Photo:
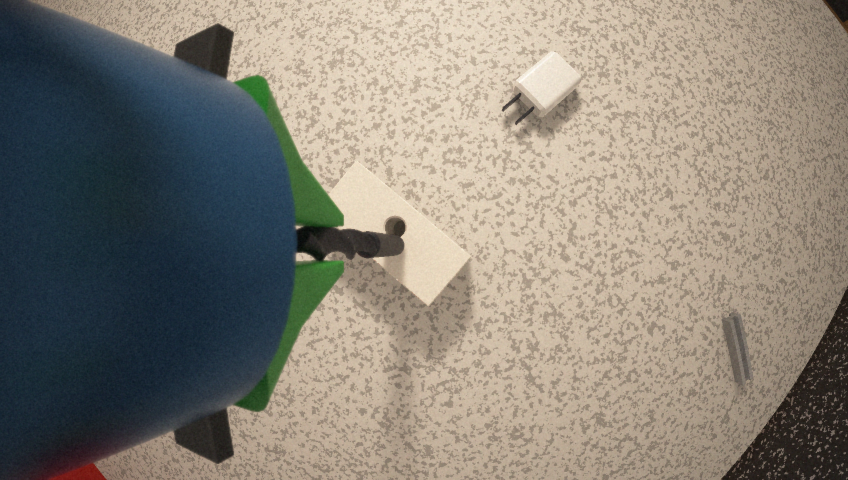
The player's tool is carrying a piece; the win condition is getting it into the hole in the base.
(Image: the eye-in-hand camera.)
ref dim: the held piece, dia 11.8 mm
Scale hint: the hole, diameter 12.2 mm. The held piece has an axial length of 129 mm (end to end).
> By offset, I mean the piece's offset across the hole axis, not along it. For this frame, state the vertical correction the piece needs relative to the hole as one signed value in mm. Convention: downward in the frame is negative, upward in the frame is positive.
+10.0 mm
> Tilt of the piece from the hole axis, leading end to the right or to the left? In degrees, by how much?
3 degrees right
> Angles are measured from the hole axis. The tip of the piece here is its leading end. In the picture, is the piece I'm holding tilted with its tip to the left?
No
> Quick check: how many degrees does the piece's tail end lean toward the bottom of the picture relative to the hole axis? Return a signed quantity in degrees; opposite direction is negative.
-1
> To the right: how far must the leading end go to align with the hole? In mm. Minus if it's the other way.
0.0
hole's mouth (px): [394, 227]
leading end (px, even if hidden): [394, 245]
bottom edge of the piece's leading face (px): [394, 253]
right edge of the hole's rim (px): [405, 227]
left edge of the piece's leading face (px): [386, 245]
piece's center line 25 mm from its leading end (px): [384, 245]
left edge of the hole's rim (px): [384, 227]
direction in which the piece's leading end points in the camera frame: [0.14, 0.01, 0.99]
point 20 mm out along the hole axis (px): [389, 226]
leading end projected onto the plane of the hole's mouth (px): [394, 245]
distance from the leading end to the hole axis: 10.0 mm
